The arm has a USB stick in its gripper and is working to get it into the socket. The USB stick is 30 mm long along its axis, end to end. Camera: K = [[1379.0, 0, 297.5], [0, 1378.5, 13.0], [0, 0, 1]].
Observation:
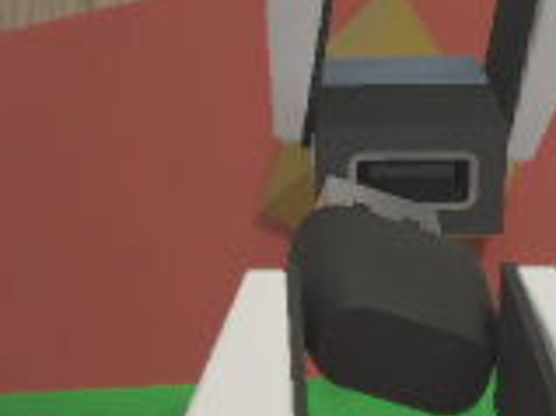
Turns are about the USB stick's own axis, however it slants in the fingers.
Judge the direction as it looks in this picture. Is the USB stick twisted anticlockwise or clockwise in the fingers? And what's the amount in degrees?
20 deg clockwise
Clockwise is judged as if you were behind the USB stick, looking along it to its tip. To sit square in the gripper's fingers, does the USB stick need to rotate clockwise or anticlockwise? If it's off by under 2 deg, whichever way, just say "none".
anticlockwise
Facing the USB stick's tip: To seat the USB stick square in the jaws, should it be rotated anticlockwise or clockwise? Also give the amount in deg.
20 deg clockwise
